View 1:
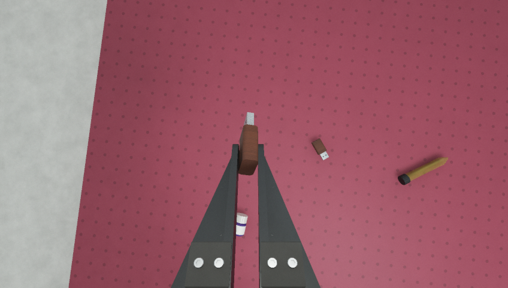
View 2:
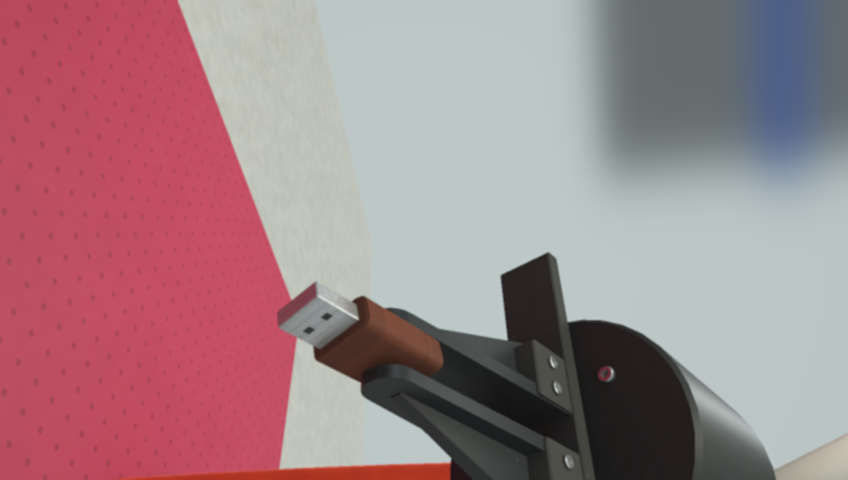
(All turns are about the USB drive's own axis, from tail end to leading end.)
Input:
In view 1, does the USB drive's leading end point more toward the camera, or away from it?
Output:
away
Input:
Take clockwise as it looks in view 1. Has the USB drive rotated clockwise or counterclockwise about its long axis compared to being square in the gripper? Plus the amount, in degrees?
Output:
clockwise, 12°
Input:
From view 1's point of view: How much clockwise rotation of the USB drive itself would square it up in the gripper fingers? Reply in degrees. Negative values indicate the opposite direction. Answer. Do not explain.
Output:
-12
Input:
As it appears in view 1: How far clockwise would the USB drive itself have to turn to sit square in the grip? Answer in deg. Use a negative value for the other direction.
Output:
-12
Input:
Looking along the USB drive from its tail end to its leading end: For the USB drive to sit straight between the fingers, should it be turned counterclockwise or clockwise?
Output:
counterclockwise
